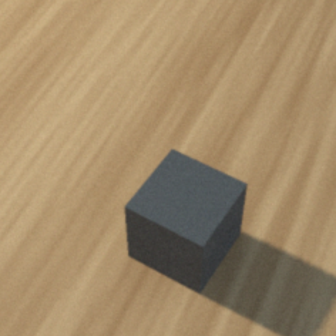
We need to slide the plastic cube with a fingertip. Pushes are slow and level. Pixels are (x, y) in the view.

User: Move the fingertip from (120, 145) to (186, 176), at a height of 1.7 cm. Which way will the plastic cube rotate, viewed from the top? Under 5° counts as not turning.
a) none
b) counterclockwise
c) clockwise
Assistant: c
